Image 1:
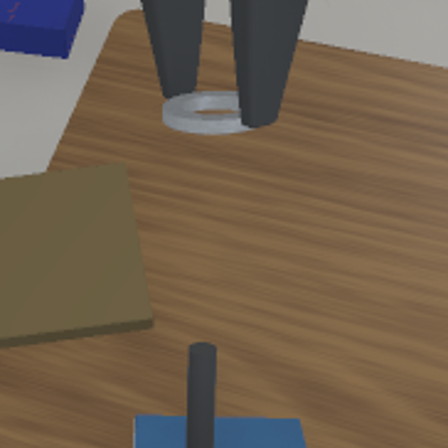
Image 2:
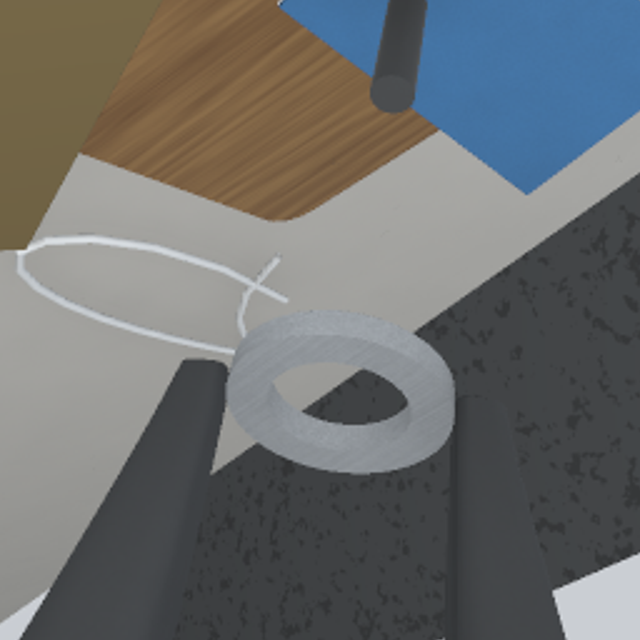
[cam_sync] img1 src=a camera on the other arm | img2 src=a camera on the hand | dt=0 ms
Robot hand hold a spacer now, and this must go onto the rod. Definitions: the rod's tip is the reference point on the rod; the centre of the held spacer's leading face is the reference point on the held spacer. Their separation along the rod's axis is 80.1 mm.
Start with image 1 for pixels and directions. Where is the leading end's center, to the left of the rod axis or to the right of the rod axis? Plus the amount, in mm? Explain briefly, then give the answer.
Leading end at (215, 118), rod at (202, 348)
Gap along the axis ≈ 80.1 mm
Pushed straight on, it lands at (207, 346)
Its miss has a component of 5.2 px to the right
Scale that way ≈ 2.93 px/mm
Offset = 5.2 / 2.93 = 1.8 mm
=> 1.8 mm right
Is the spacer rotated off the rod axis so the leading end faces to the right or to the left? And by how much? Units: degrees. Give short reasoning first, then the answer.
Leading end at (215, 118)
10 mm back along its center line: (215, 87)
If it were straight, that would be at (216, 86)
The difference has a component of 0.8 px to the left
At about 3.27 px/mm, that's 0.8 / 3.27 = 0.2 mm
Its back end leans asin(0.2 / 10) = 1° that way, so its leading end points to the right
=> 1° right
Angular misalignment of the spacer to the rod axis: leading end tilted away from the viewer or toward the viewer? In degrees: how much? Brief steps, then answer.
If it were straight, the spacer would be seen about 77° from end-on
It's seen about 73° from end-on
Its back end leans 77 - 73 = 4° toward the viewer, so its leading end points away from the viewer
=> 4° away
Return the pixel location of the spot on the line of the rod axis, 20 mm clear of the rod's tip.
(204, 295)
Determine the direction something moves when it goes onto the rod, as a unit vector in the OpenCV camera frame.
[0.03, 0.92, 0.38]
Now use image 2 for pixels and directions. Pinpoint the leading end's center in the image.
(341, 382)
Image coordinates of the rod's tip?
(392, 94)
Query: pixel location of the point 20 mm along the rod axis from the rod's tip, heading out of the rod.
(382, 149)
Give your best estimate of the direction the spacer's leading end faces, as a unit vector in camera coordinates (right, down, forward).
[0.14, -0.60, 0.79]
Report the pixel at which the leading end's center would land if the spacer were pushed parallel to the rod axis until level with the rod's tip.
(393, 86)
